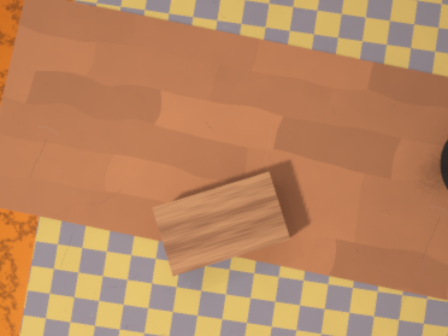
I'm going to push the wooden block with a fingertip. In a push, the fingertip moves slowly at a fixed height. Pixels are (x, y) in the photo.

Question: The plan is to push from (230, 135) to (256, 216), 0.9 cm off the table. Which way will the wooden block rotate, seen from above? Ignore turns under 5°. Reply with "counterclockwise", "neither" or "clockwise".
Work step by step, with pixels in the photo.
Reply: In the photo, it goes mostly down.
The center of mass is at (222, 224).
The push's line passes right of the center of mass.
Pushing down, right of the center of mass, turns it clockwise.
Answer: clockwise
